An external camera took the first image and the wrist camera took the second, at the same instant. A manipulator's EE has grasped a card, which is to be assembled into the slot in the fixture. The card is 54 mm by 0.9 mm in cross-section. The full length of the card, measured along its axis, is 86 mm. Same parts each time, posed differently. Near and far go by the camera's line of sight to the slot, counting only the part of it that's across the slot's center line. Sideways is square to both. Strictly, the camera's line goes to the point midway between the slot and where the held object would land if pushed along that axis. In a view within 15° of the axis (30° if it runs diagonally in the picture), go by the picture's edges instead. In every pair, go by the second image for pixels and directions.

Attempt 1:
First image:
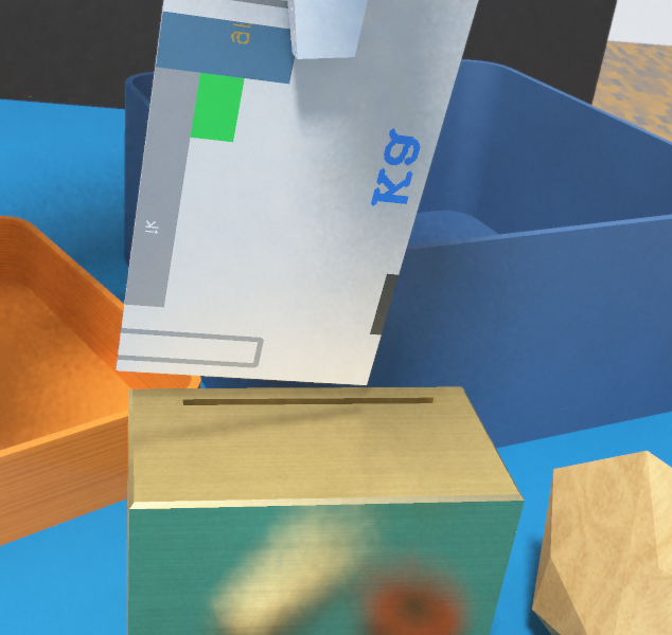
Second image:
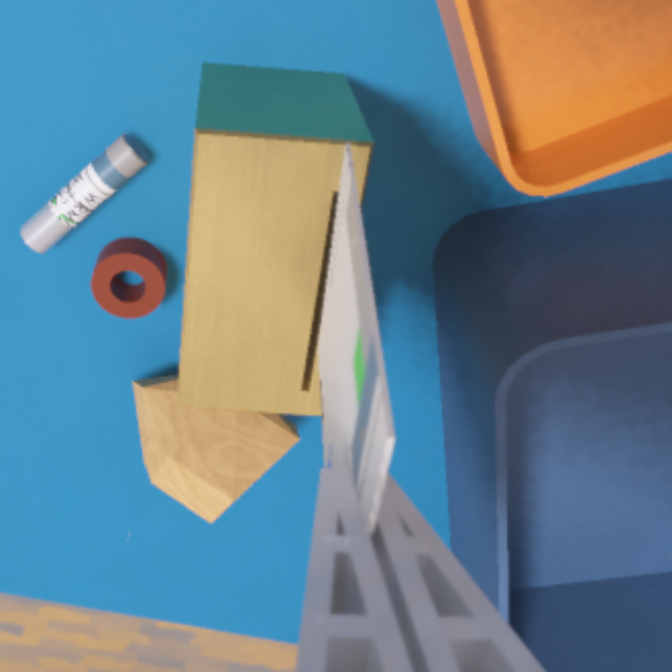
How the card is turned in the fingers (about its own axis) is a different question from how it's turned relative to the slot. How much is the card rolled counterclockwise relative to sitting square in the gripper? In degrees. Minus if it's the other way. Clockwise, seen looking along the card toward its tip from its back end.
+1

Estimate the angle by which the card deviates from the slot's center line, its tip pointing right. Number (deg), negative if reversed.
+4

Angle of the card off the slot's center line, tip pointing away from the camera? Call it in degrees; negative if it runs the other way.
-5

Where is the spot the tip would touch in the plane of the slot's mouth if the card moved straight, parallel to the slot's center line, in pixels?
(329, 242)

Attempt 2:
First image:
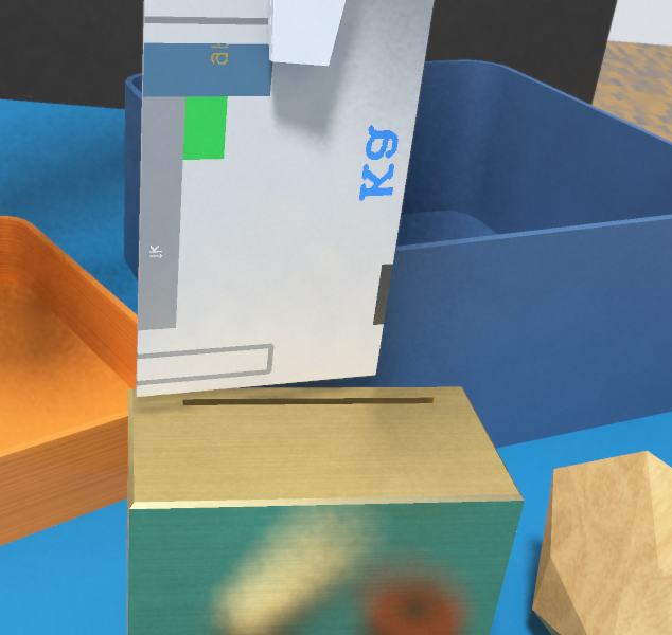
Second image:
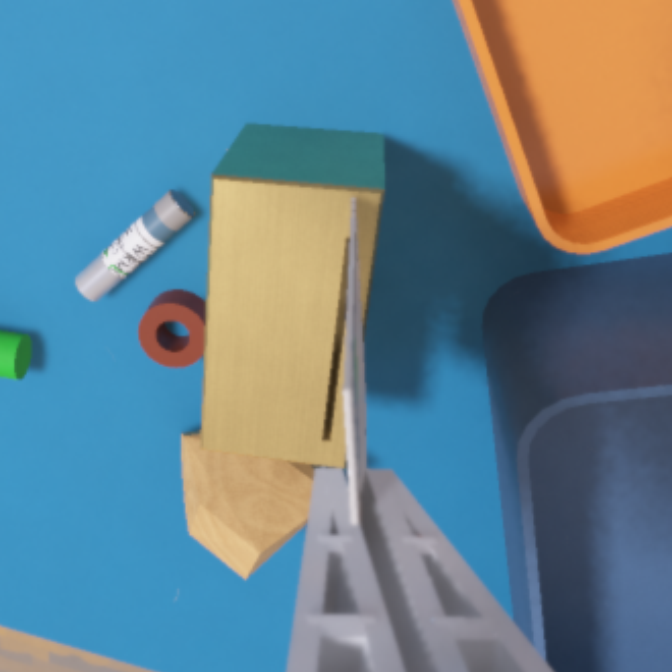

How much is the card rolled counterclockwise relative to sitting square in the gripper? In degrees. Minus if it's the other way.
+9

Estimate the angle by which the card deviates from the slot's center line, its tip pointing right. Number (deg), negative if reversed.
-1

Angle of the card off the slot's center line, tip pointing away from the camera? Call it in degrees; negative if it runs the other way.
0

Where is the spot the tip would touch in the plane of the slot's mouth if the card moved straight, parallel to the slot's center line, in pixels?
(359, 306)

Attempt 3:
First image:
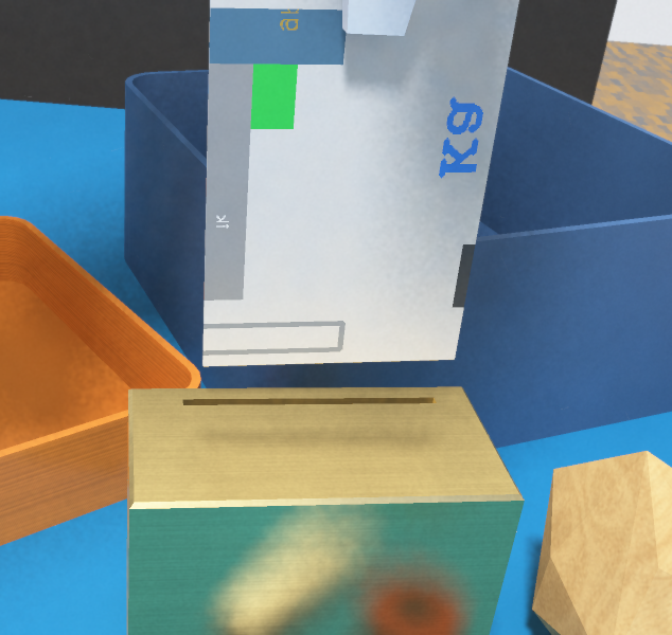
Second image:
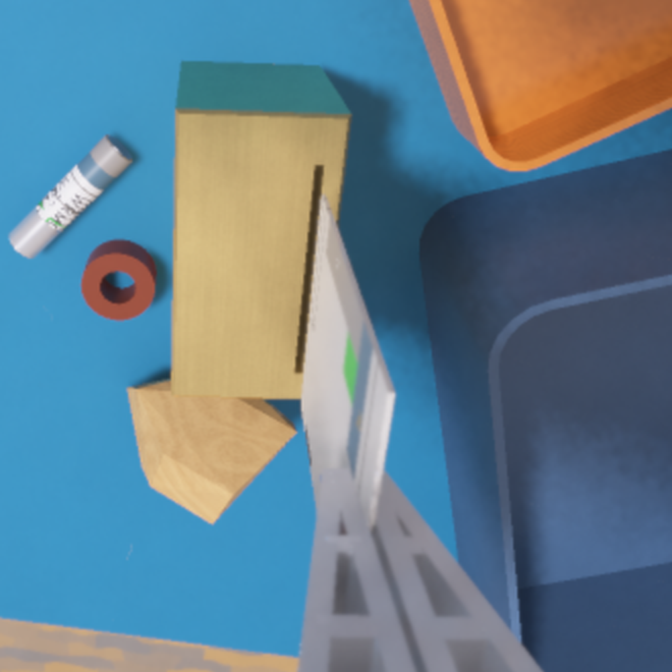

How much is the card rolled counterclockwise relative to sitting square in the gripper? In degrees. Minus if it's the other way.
0

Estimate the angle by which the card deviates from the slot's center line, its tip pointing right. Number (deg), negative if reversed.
+1

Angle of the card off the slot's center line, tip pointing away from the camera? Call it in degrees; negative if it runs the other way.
+2

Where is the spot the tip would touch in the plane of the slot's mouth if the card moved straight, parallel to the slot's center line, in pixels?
(307, 288)

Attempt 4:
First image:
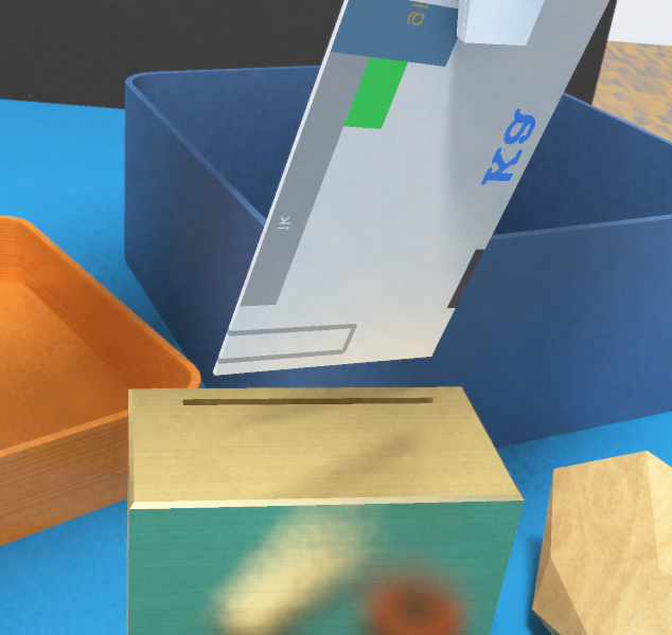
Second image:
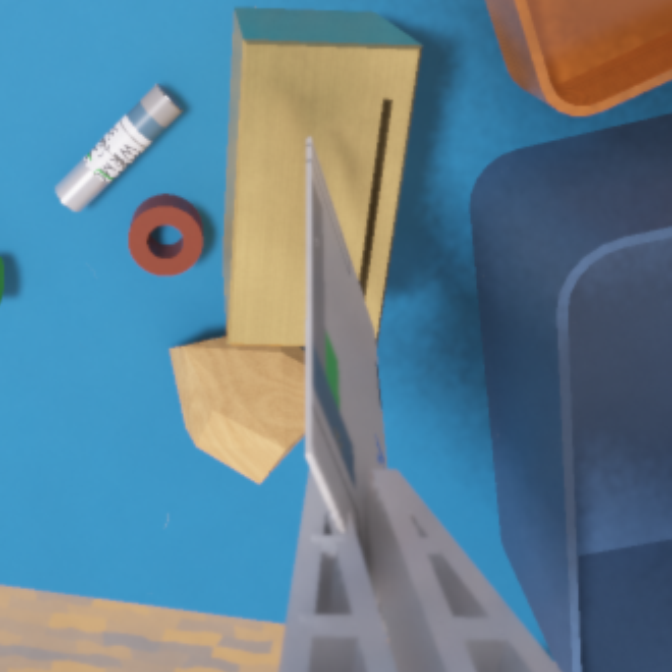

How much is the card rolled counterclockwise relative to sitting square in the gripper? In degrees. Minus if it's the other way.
+23

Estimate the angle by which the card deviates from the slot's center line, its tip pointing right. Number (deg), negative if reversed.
+11

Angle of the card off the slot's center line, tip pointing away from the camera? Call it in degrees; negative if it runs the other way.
-8

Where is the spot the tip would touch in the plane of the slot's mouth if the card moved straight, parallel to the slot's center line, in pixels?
(334, 219)

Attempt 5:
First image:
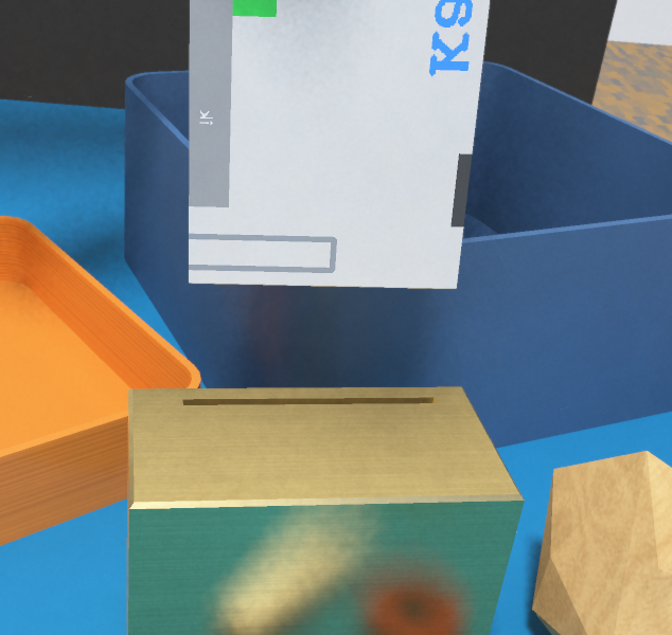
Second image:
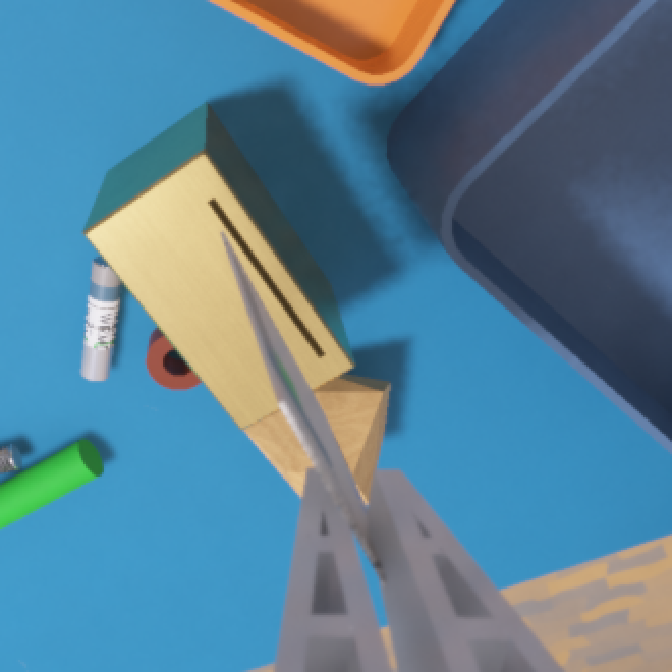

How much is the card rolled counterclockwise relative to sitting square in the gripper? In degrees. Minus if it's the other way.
+30

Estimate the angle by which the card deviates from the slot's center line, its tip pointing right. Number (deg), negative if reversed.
-6

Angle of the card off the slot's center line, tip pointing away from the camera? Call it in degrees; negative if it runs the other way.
+4

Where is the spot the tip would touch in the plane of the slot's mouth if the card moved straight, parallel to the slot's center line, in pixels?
(268, 280)
